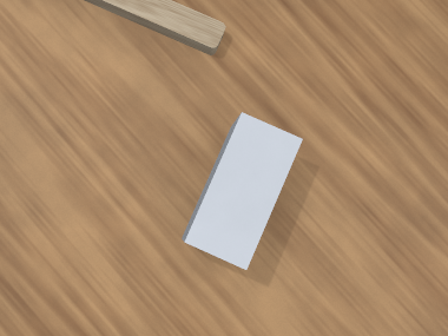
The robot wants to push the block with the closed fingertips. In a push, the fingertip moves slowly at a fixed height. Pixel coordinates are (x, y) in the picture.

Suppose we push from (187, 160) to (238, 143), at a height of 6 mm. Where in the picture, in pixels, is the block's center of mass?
(238, 192)

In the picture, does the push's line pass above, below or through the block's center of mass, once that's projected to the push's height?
Above it

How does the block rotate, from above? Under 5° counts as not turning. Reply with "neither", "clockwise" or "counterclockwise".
clockwise
